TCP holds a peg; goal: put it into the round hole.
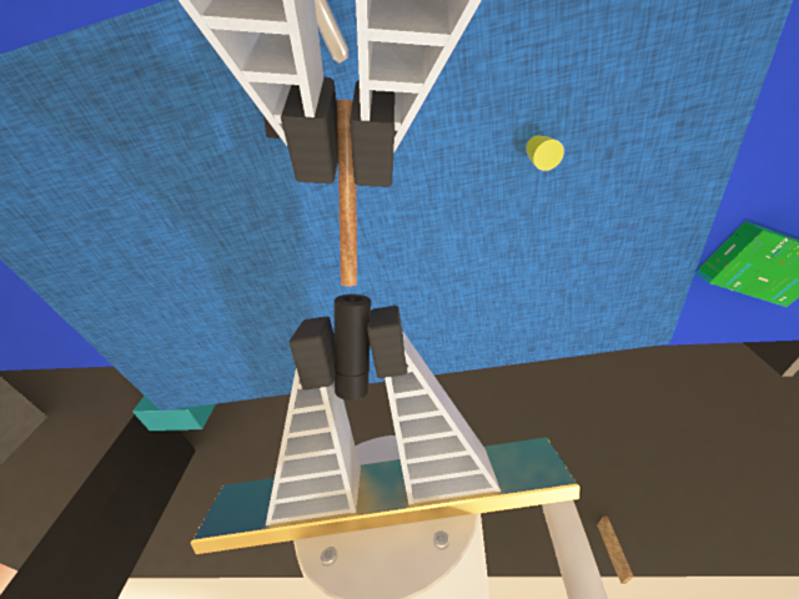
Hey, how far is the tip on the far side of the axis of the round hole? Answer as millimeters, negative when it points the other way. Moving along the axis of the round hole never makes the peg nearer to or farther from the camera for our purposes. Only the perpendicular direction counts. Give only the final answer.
-0.9
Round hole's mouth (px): (352, 298)
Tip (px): (348, 283)
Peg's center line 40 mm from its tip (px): (346, 120)
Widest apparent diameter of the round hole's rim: 20 px
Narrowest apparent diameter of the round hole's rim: 6 px
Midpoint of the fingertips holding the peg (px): (347, 163)
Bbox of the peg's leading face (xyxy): [340, 281, 357, 286]
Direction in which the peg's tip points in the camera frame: [-0.04, 0.94, 0.34]
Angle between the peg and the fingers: 39.5°
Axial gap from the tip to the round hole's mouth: 4.6 mm
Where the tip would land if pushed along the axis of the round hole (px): (348, 299)
